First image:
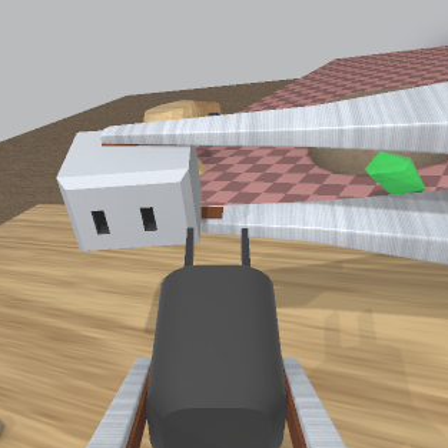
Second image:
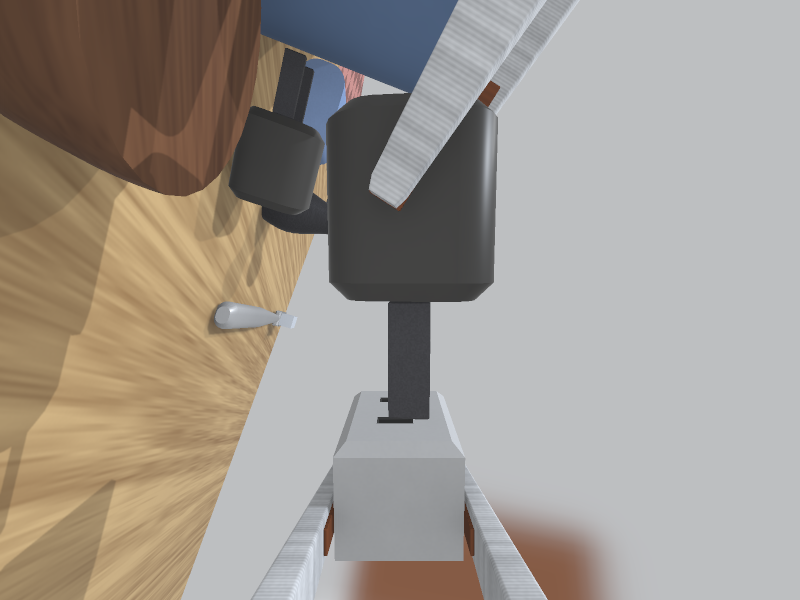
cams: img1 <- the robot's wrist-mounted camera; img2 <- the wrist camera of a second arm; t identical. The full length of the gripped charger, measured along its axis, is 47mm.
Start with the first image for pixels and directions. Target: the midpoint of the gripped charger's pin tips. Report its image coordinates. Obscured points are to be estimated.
[217, 236]
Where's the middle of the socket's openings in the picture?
[124, 221]
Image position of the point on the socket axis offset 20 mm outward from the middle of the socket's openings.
[110, 280]
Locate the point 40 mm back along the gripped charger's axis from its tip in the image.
[216, 402]
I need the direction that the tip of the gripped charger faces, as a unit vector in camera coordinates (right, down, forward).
[-0.01, -0.54, 0.84]
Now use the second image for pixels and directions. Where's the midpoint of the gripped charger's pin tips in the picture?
[411, 402]
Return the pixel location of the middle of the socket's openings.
[395, 409]
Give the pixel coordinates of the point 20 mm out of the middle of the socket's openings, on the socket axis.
[395, 328]
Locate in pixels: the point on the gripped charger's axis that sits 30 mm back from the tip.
[412, 225]
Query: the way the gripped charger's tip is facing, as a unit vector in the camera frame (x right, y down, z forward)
[0.00, 1.00, 0.10]
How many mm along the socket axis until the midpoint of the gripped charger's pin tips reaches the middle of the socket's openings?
11.3 mm
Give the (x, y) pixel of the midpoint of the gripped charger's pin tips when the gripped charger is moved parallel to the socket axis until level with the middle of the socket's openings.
[411, 464]
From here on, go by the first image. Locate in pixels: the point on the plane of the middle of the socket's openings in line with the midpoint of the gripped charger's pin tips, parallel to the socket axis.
[217, 205]
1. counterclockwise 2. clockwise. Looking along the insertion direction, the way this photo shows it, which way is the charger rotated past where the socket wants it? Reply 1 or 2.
2
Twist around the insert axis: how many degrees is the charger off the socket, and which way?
5.3°, clockwise
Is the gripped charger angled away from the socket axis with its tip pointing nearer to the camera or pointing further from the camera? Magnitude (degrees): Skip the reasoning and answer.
0.0°
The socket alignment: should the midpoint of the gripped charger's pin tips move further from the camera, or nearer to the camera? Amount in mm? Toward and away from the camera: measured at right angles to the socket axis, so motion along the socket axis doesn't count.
Further, 8.7 mm
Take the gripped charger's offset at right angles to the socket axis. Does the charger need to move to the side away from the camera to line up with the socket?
Yes
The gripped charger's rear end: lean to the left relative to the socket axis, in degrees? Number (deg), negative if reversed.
0.0
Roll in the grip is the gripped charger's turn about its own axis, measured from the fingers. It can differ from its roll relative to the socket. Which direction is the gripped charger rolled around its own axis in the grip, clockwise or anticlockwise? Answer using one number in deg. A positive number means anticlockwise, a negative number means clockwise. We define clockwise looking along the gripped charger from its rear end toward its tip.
0.0
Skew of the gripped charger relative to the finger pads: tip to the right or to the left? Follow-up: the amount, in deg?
0.0°
